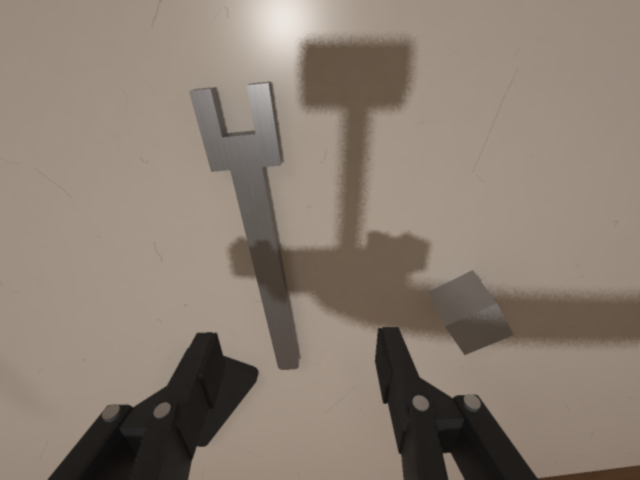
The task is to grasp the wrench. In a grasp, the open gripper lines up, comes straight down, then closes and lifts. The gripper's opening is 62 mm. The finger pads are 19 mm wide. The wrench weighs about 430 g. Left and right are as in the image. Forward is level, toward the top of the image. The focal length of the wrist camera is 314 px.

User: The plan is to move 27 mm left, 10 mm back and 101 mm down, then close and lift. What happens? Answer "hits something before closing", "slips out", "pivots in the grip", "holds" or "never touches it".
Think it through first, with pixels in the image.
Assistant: Open fingertips: [223, 241] and [312, 238]
Their height above the table: 5 mm
Way in: clear.
The fingers overlap it by 7 mm from their tips.
Width at the pads: 19 mm
Once gripped, the pads press on it head-on.
Weight: about 430 g
Center of mass: [265, 248], 6 mm horizontally from the middle of where it's gripped
The pads can hold that.
Answer: holds
